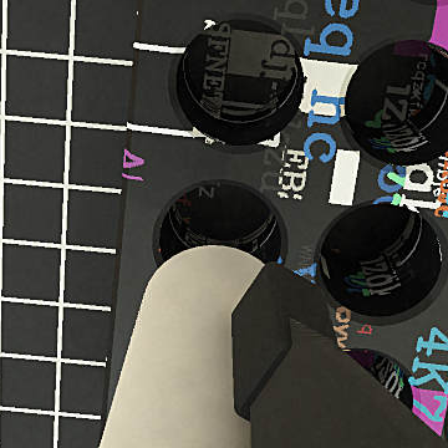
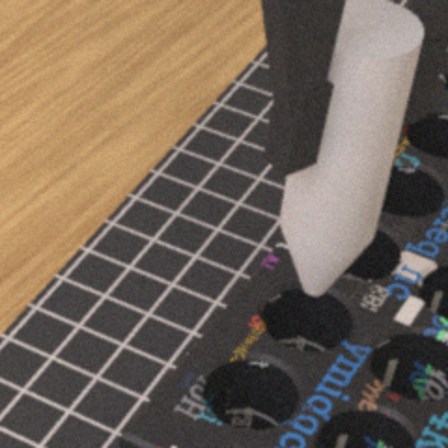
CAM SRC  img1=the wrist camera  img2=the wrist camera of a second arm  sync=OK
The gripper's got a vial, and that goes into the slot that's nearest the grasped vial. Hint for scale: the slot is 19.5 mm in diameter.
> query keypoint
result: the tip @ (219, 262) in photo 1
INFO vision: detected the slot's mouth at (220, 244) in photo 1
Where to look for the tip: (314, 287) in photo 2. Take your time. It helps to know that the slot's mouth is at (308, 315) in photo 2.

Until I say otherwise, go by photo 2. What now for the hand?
It's lined up and straight, so guide it straight in.
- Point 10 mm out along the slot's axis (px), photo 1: (217, 269)
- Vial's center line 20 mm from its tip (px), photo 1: (213, 324)
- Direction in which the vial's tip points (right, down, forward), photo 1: [0.03, -0.26, 0.97]
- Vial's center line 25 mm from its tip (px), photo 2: (334, 190)
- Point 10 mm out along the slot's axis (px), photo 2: (315, 280)
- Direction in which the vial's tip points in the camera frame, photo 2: [-0.01, 0.60, 0.80]
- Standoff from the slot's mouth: 7.7 mm
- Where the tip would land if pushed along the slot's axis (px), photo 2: (309, 314)
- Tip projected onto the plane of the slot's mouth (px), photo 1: (220, 243)

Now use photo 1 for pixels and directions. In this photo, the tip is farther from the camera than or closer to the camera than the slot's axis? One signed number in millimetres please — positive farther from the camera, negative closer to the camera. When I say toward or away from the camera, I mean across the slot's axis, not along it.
-0.2
